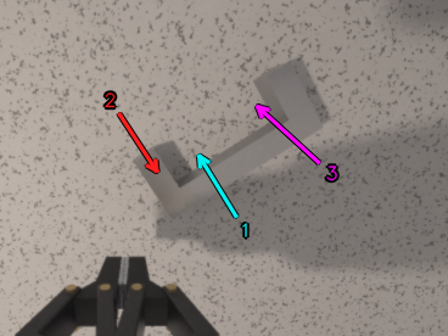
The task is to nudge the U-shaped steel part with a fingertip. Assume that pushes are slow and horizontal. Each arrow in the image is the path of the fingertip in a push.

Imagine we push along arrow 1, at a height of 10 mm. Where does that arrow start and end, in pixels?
From (236, 216) to (199, 156)

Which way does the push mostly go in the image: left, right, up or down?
up

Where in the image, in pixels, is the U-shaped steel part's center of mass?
(227, 152)

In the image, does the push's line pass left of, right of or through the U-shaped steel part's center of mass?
Left of it

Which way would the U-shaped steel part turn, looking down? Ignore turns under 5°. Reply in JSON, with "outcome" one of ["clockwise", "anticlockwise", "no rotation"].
{"outcome": "clockwise"}
